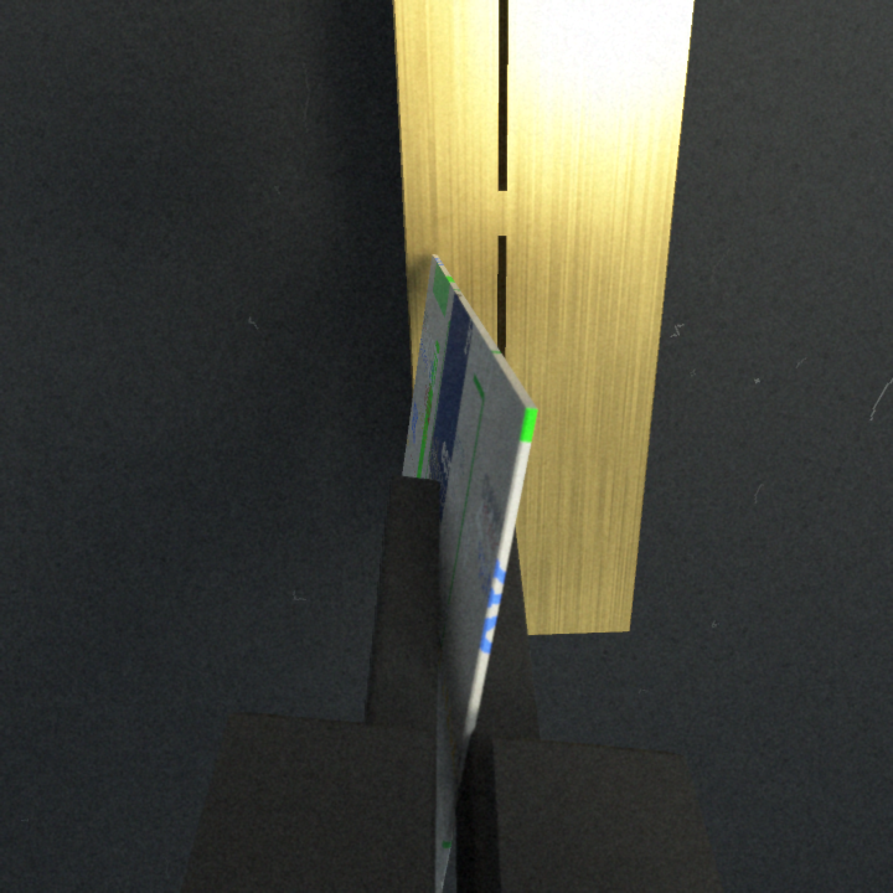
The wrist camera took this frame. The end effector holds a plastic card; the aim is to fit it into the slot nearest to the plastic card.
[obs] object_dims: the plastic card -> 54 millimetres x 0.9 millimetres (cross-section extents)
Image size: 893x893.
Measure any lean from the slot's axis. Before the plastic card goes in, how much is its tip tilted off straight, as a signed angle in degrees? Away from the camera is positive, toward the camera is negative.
+4°

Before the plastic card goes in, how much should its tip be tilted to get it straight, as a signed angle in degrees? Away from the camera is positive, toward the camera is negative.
-4°
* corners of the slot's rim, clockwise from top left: [497, 239], [506, 239], [504, 491], [496, 491]
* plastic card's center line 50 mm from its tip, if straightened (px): [409, 541]

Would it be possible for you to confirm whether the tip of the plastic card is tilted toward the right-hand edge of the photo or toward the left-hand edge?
It is tilted toward the left-hand edge.

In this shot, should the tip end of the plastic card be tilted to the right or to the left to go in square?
It should be tilted to the right.

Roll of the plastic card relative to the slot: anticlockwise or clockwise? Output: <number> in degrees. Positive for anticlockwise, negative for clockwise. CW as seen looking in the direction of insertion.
-10
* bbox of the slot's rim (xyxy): [496, 239, 506, 491]
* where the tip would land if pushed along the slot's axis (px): [415, 384]
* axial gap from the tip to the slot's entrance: 6.3 mm
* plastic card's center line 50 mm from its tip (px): [438, 513]
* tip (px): [415, 396]
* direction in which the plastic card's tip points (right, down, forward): [-0.10, -0.37, 0.92]

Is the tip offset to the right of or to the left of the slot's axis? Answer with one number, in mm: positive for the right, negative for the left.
-17.2

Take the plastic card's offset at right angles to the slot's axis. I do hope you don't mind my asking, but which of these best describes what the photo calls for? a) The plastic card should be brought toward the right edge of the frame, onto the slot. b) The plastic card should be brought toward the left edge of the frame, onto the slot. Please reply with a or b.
a
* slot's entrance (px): [501, 375]
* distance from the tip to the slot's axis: 17.2 mm
